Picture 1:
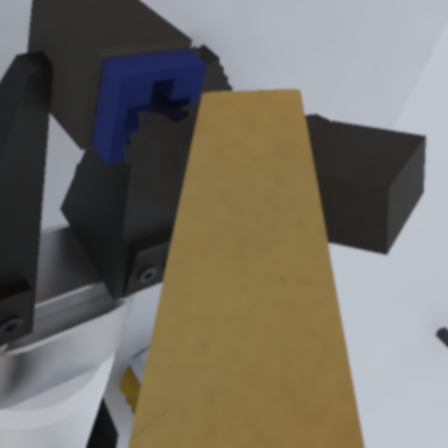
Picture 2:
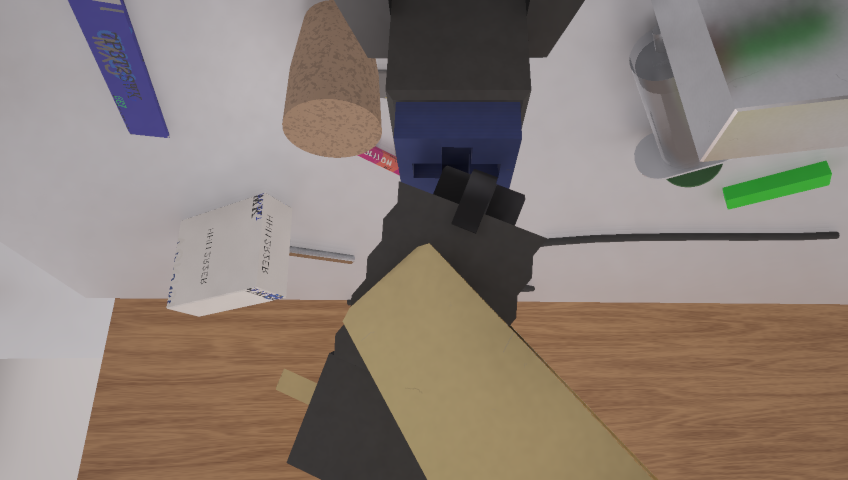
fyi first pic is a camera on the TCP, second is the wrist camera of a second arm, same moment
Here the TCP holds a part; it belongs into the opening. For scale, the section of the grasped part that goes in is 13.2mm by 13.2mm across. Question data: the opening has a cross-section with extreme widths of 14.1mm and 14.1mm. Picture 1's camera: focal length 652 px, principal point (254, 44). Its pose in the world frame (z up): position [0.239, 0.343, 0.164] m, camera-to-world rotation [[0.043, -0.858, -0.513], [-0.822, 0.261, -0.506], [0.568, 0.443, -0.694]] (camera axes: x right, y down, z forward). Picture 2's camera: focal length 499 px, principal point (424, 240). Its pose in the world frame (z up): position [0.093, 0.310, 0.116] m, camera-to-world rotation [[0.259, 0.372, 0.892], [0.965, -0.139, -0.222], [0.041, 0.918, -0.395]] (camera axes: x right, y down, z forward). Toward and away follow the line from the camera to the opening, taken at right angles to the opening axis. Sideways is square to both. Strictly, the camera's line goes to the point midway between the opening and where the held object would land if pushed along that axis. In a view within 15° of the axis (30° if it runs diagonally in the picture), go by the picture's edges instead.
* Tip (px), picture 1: (145, 141)
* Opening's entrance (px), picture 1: (158, 112)
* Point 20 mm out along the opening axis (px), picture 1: (219, 170)
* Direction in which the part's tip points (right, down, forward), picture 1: [-0.89, -0.08, 0.45]
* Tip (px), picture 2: (485, 182)
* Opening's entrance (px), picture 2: (456, 171)
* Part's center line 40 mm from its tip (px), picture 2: (386, 427)
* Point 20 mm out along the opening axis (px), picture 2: (455, 288)
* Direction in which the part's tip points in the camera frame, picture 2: [0.38, -0.92, 0.06]
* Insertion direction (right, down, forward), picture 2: [0.03, -0.92, 0.38]
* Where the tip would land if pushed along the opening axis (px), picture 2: (484, 161)
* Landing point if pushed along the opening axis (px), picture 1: (135, 130)
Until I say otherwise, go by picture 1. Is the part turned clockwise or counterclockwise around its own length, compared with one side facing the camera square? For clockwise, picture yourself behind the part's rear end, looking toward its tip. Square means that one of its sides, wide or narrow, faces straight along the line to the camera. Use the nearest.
Counterclockwise
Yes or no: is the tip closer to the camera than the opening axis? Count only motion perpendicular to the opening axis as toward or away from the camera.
Yes
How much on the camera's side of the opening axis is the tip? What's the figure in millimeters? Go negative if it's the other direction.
0.9
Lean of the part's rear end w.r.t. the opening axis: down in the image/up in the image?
Up
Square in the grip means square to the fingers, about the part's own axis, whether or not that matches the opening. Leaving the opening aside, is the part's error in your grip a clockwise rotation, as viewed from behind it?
Yes
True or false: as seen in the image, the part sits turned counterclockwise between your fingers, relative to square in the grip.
False
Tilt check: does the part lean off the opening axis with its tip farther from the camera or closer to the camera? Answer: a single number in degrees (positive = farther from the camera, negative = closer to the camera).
-3
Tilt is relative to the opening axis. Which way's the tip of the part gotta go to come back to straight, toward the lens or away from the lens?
Away
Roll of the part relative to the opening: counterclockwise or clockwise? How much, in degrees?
0°
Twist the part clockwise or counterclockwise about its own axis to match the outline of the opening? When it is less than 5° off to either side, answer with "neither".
neither
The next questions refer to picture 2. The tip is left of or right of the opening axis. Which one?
Right
